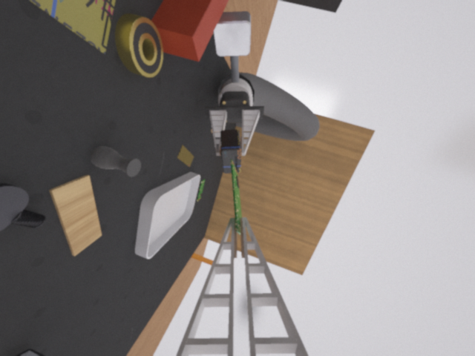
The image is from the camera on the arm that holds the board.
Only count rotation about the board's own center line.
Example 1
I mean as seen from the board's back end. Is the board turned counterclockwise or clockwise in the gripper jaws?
counterclockwise
